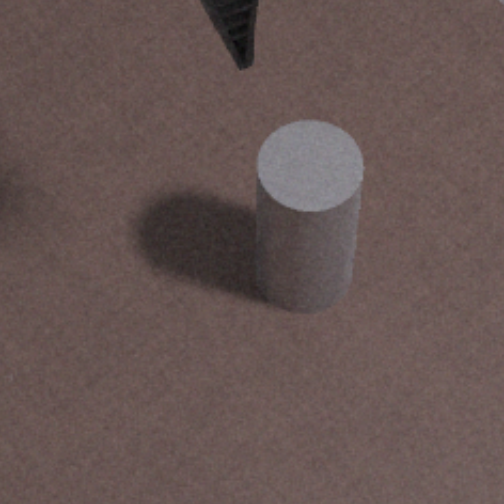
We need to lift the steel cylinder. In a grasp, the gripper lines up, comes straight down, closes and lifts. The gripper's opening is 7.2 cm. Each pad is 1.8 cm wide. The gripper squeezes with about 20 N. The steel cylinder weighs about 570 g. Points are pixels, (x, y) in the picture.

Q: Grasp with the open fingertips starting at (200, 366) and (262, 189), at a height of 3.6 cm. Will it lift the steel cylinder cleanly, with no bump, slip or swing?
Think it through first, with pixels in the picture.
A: Way in: a finger hits the steel cylinder at (289, 137).
Answer: No.
